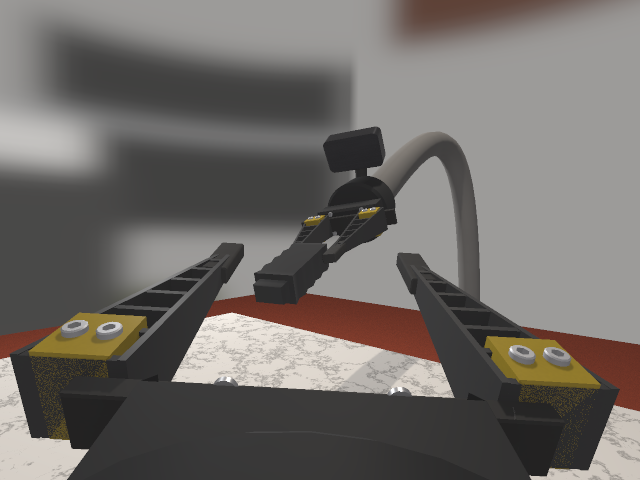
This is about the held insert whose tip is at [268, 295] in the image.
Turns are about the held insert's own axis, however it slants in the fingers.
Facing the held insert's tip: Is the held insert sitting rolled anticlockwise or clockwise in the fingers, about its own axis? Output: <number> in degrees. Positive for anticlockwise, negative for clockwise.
-7

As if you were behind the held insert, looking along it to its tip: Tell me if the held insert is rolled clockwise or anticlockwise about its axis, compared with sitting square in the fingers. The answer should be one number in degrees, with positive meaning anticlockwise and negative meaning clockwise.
+7
